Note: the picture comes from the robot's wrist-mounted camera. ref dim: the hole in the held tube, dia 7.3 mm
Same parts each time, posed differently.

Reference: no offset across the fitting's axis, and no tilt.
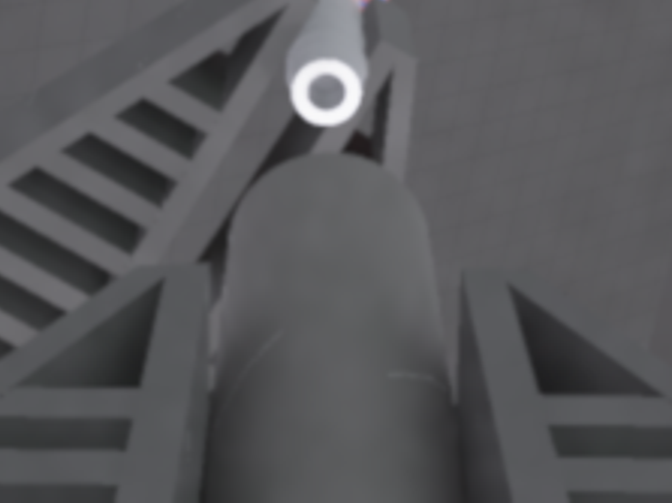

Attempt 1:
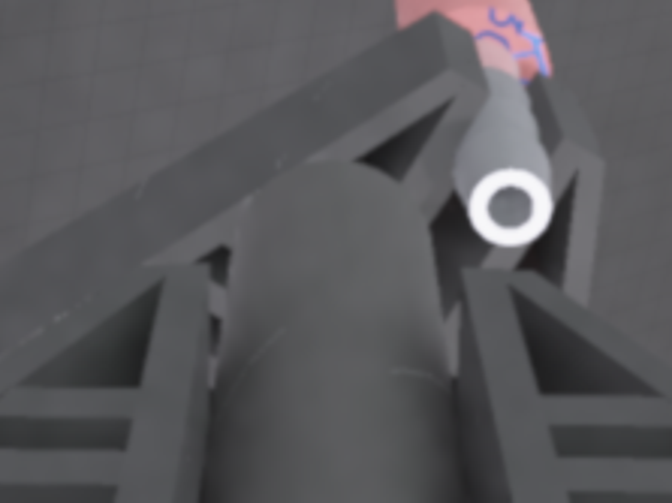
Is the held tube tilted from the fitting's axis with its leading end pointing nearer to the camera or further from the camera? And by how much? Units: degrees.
Further, 2°
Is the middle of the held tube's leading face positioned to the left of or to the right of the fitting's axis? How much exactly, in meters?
Left, 0.012 m
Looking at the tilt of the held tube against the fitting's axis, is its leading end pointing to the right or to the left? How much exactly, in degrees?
0°

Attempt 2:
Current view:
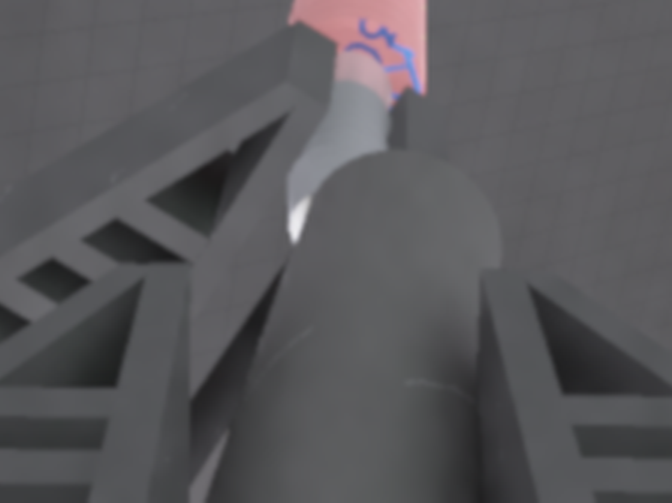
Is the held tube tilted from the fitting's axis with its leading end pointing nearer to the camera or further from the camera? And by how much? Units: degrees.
Nearer, 1°
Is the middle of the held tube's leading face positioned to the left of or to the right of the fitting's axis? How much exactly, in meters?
Right, 0.005 m
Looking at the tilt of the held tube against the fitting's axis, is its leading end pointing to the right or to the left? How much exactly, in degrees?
Right, 5°

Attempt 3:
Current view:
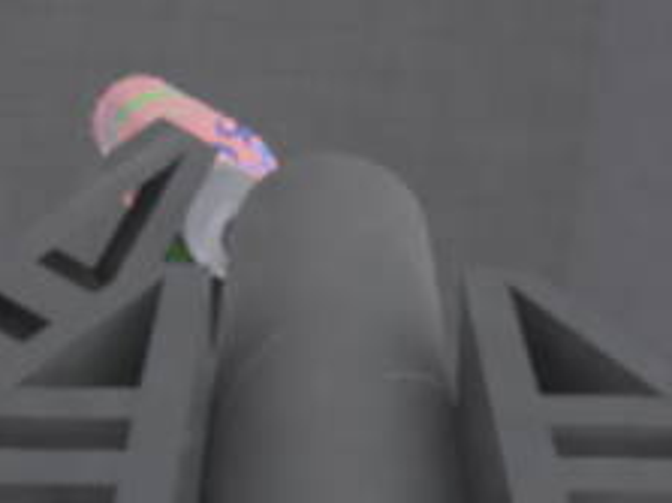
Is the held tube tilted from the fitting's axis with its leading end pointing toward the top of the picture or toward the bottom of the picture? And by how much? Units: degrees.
Up, 18°
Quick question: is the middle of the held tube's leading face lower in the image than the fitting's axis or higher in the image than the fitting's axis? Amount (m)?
0.000 m
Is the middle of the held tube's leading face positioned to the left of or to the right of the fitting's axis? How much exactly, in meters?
Right, 0.005 m
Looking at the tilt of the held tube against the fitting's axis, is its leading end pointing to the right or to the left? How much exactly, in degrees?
Right, 10°

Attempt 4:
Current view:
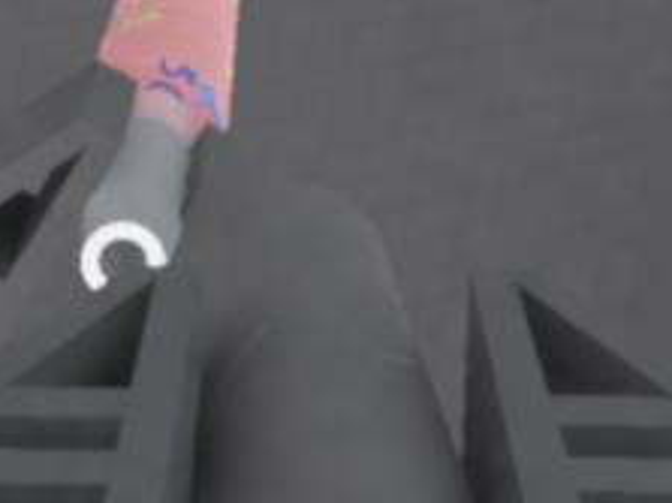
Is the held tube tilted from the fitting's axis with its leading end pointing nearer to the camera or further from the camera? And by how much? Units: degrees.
Further, 5°
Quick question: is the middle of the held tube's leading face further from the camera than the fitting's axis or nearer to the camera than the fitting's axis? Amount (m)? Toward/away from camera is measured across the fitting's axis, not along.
Nearer, 0.001 m
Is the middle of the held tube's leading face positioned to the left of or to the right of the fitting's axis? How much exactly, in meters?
Right, 0.011 m
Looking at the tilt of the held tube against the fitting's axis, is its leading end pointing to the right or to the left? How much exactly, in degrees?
Left, 3°

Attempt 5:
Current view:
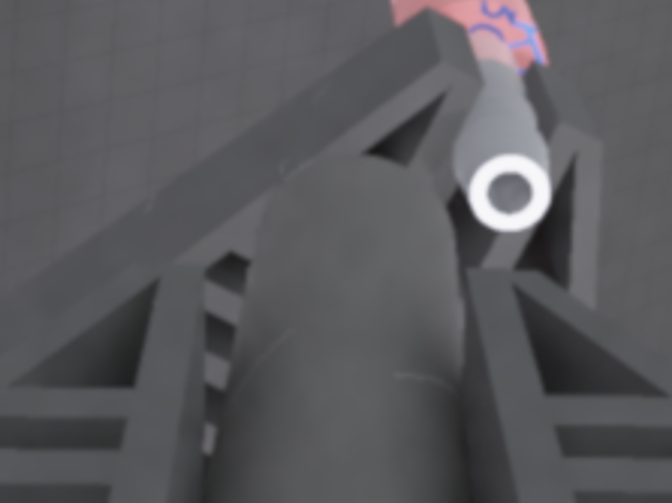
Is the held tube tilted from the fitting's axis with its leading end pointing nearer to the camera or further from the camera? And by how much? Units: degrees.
Further, 1°
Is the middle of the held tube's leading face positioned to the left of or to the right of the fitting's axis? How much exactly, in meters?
Left, 0.011 m
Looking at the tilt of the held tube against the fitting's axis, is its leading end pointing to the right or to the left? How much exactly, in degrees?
Right, 3°

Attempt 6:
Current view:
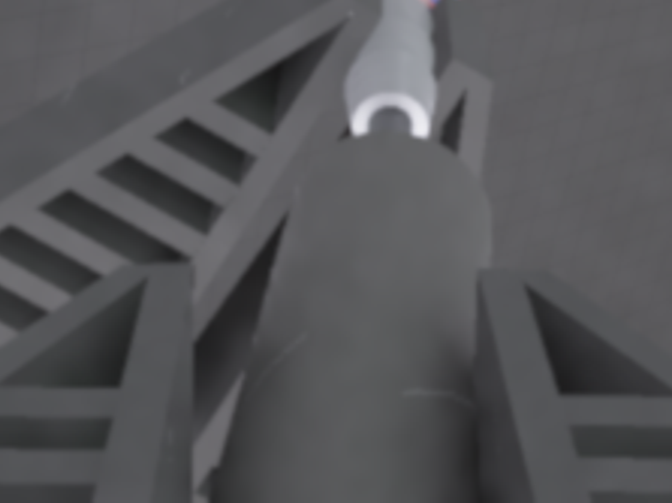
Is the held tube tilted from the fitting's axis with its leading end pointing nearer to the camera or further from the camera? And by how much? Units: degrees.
0°
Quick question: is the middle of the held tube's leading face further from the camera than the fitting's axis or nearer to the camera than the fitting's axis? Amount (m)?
0.000 m
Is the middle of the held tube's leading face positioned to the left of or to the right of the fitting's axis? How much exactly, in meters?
0.000 m
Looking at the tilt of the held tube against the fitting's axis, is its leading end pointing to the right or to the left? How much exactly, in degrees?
Right, 5°

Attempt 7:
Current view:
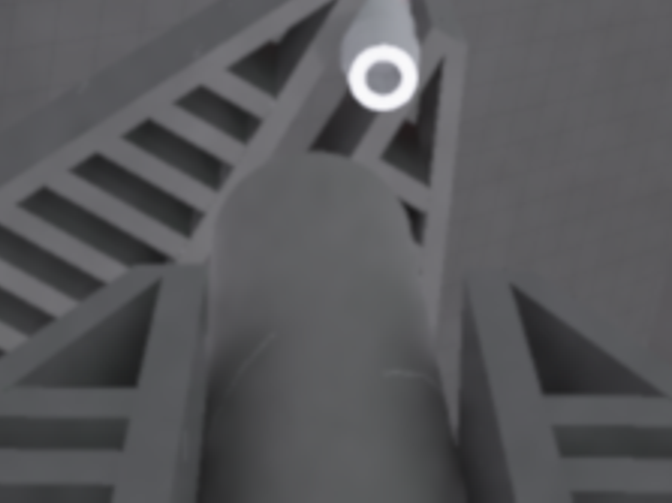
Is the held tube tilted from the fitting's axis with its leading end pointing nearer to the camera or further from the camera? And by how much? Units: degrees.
0°
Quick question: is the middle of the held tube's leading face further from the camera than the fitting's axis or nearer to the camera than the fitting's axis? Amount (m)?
Nearer, 0.001 m
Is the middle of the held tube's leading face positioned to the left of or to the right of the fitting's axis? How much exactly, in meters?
Left, 0.006 m
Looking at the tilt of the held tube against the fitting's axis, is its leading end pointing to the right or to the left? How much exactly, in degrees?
Left, 2°
